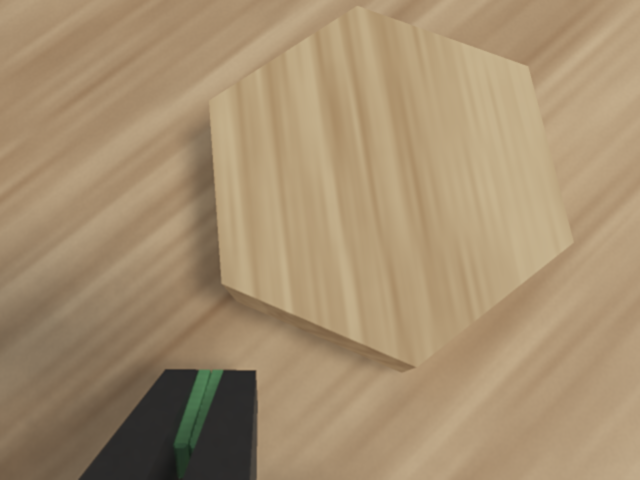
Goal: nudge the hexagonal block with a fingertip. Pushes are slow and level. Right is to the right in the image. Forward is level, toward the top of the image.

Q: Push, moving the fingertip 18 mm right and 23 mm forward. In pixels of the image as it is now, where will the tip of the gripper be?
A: [307, 266]

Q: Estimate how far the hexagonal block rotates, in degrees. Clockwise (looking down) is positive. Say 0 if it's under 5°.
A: 0
